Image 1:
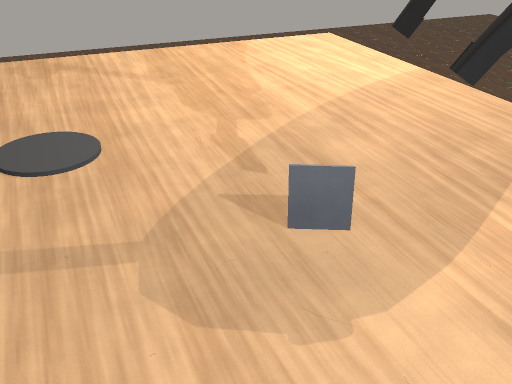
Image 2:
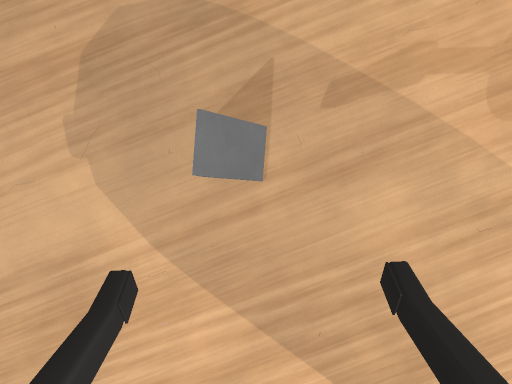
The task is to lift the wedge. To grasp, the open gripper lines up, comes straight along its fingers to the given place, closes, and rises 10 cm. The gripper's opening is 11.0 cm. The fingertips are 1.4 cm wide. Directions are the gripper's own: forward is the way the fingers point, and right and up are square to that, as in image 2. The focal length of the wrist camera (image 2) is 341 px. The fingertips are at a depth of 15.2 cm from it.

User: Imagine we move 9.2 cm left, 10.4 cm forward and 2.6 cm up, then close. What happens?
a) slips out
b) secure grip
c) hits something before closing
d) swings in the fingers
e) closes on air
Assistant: c

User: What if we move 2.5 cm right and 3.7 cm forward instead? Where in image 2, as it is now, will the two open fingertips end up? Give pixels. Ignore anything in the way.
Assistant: (200, 222) and (407, 216)

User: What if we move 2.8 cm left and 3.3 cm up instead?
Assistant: (44, 227) and (327, 218)
